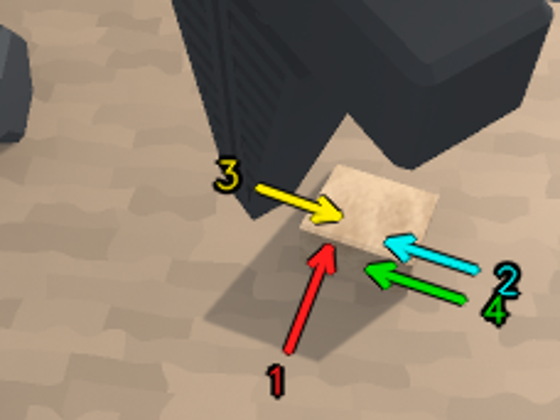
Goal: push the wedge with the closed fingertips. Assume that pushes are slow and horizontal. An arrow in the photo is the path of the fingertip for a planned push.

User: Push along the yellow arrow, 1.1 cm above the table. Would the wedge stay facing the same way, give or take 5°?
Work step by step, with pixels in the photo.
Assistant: The push goes from [259, 187] to [337, 215].
In the photo, it goes mostly right.
The center of mass is at [366, 230]. Projected to the push's height, it's at [367, 226].
The push's line passes through the center of mass.
Pushing right, through the center of mass, slides it with almost no turn.
Answer: Yes
